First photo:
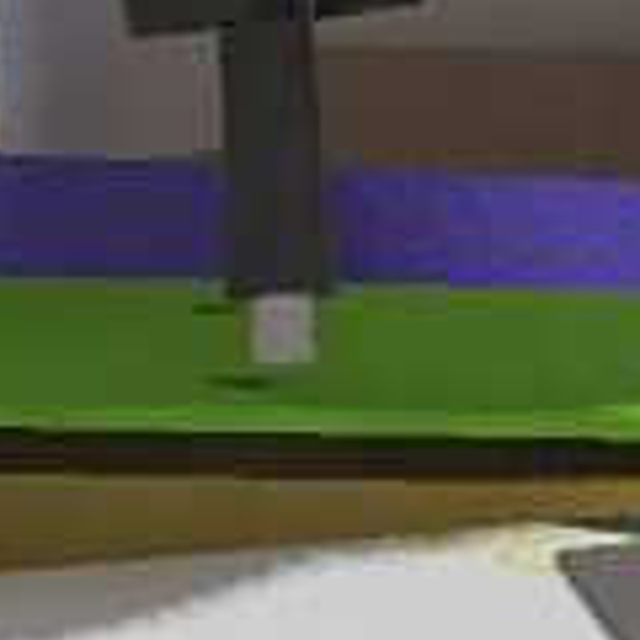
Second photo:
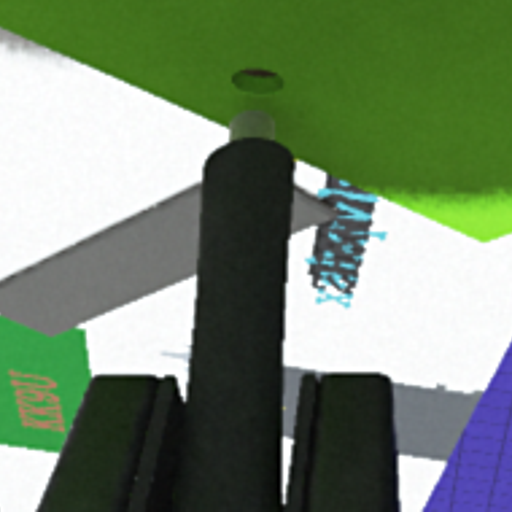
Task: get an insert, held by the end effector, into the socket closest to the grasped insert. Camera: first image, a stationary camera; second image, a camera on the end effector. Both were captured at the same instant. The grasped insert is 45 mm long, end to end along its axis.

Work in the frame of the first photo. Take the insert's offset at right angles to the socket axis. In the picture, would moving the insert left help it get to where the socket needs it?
Yes
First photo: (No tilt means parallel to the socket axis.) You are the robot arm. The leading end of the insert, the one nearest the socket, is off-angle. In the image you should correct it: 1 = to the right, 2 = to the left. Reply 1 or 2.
2
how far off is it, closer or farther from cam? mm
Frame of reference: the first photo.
closer, 3.6 mm
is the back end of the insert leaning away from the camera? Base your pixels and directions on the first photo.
yes
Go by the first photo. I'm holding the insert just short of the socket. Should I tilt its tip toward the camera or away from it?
Away from the camera.
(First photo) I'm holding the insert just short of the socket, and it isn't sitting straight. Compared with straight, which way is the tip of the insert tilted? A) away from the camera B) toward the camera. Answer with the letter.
B
